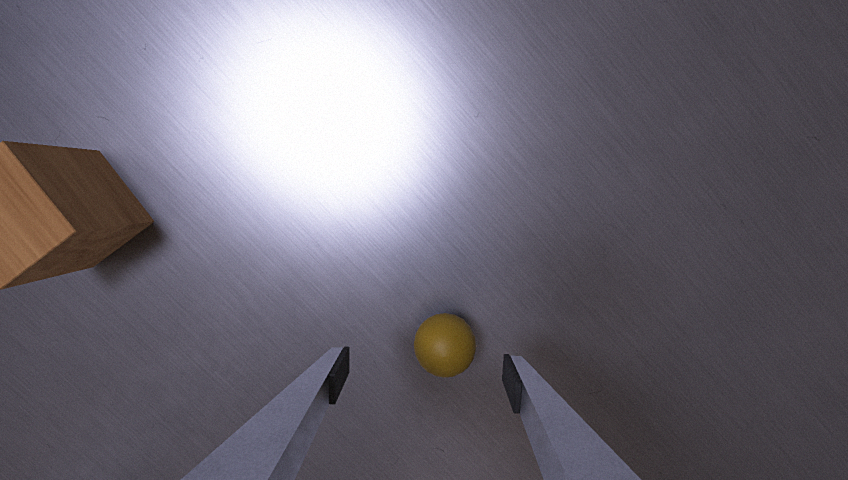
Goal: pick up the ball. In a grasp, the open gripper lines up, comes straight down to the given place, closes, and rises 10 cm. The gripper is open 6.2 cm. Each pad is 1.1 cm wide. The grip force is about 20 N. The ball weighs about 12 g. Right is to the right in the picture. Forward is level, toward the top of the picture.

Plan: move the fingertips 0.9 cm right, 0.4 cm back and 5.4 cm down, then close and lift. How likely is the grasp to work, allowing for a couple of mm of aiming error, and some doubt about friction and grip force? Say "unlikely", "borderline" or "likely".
borderline
